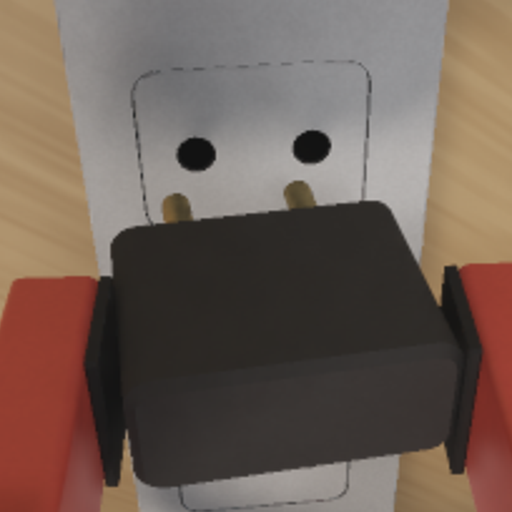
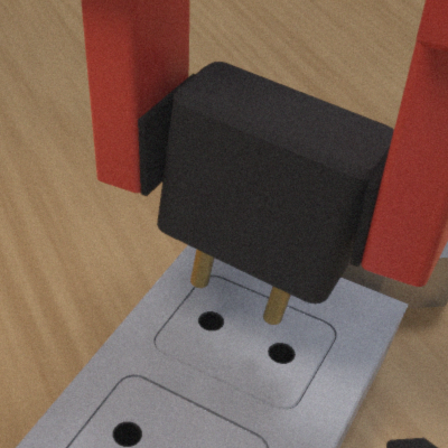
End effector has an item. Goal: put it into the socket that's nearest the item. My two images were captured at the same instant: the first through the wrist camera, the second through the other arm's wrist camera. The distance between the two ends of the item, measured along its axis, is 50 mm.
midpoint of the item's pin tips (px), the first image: [236, 197]
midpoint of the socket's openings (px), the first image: [254, 151]
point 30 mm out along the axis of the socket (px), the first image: [272, 261]
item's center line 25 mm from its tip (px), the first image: [263, 293]
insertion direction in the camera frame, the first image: [-0.10, -0.65, 0.75]
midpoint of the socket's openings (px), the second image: [245, 336]
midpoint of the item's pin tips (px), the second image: [234, 300]
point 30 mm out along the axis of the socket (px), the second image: [262, 245]
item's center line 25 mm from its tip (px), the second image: [257, 219]
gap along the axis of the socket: 1.17 cm
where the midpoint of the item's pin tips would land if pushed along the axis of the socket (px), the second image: [229, 333]
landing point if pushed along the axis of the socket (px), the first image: [231, 158]
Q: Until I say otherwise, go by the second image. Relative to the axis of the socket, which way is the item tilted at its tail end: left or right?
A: right
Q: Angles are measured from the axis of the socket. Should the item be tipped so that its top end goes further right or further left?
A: left
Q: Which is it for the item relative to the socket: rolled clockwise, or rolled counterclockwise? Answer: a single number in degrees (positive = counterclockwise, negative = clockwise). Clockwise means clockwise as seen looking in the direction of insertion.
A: 0
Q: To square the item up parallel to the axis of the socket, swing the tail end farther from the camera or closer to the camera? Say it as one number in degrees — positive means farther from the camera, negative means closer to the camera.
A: 0
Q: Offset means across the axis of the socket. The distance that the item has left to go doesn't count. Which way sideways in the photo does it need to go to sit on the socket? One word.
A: right
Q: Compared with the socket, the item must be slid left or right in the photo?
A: Right
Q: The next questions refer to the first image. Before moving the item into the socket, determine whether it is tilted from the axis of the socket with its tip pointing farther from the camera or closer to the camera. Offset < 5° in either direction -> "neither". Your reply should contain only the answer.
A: neither
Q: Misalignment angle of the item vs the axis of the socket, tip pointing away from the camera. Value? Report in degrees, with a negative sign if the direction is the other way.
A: +1
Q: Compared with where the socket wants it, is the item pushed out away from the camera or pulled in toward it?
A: Pushed out
